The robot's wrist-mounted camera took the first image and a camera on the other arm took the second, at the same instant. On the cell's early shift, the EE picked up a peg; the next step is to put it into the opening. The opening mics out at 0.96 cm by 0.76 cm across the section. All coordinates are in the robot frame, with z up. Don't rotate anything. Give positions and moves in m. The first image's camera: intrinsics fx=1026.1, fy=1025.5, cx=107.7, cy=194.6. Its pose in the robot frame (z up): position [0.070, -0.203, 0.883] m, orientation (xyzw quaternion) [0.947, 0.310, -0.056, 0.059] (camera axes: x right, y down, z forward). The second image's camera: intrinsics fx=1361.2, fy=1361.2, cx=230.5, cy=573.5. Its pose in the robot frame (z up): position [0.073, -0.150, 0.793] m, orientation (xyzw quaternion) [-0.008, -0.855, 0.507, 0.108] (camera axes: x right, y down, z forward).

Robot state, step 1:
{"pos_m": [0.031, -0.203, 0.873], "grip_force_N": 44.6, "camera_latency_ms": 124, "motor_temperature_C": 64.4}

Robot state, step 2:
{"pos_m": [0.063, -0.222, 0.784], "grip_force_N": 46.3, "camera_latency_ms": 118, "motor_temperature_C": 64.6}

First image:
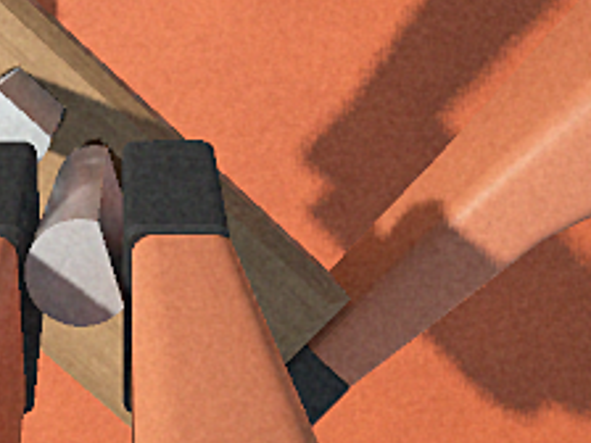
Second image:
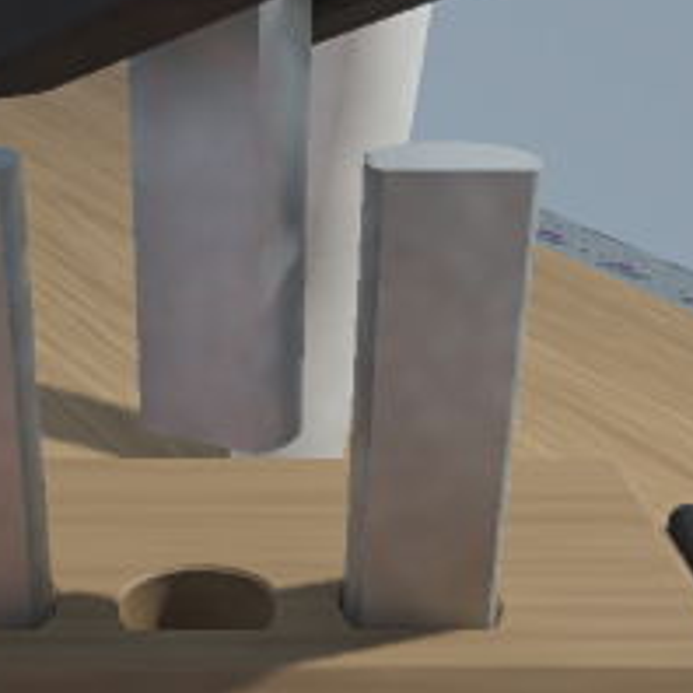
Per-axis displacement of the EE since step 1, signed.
[0.032, -0.019, -0.089]

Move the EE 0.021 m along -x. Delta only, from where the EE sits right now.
[-0.021, 0.000, 0.000]
